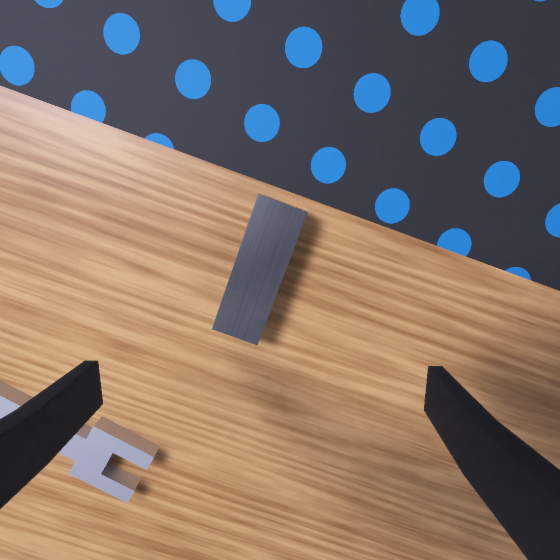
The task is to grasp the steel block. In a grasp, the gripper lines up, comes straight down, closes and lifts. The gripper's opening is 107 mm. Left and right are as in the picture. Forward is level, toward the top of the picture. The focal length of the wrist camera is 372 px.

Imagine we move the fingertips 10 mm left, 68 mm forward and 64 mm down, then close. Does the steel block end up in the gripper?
No.

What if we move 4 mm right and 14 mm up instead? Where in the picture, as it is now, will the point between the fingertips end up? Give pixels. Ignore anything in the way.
(269, 410)

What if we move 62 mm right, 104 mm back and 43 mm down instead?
(395, 536)

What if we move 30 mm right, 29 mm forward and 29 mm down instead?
(344, 281)

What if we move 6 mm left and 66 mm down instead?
(260, 319)
